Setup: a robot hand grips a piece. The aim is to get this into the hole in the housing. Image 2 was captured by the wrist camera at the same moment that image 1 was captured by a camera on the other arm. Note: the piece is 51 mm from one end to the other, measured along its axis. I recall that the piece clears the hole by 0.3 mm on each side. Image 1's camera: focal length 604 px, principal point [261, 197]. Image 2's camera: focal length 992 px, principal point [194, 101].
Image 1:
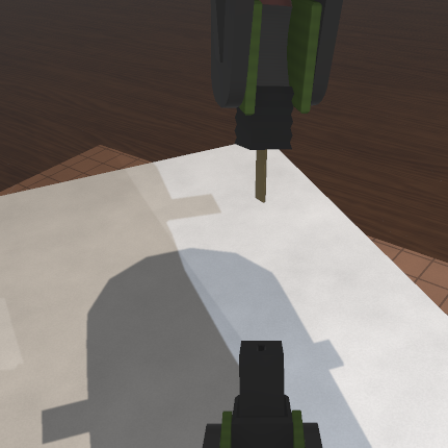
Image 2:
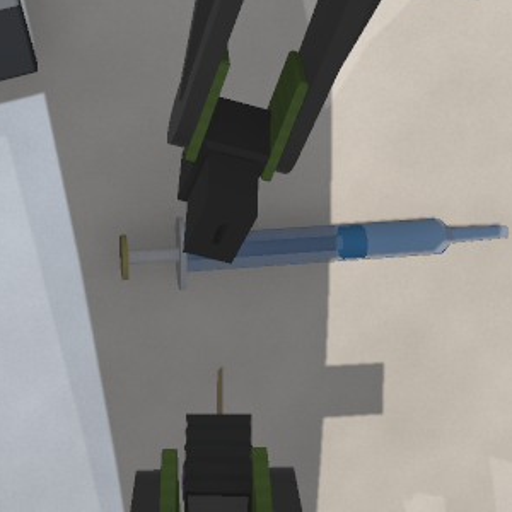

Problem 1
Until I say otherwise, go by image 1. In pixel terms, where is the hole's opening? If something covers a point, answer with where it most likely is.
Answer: [261, 347]
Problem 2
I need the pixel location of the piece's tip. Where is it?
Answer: [260, 200]
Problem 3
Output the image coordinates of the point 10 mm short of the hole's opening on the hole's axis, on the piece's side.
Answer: [260, 296]
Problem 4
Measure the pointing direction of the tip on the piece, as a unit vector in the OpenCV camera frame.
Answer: [-0.03, 0.98, 0.20]
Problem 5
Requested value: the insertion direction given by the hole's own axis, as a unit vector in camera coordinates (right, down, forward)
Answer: [0.01, 1.00, -0.03]
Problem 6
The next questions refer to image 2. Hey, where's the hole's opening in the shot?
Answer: [219, 234]
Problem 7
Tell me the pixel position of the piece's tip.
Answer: [220, 379]
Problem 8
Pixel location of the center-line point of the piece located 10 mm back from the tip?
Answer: [219, 438]
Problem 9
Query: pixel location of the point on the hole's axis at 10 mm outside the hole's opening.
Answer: [216, 286]
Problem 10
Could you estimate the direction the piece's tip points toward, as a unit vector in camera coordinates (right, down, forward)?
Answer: [0.03, -0.50, 0.86]
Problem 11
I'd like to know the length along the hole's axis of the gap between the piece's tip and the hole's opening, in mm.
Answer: 29
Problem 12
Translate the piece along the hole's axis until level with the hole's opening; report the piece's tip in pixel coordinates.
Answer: [228, 215]
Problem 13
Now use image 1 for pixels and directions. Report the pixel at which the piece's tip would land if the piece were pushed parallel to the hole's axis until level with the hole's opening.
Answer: [262, 353]
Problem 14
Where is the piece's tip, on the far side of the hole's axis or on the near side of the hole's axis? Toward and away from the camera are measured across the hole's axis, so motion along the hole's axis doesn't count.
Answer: Near side
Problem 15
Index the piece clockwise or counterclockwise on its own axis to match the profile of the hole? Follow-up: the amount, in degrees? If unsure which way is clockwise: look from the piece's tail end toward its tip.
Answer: 19° clockwise
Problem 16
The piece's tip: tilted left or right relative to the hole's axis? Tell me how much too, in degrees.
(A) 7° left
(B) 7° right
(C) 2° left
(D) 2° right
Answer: C
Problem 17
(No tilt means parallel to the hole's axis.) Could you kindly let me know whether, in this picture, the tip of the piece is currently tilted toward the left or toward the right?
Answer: The tip is tilted toward the left.
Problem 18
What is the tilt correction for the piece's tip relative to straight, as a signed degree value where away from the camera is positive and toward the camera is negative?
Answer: -13°
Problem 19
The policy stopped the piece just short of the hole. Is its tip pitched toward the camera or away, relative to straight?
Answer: Its tip is pitched away from the camera.
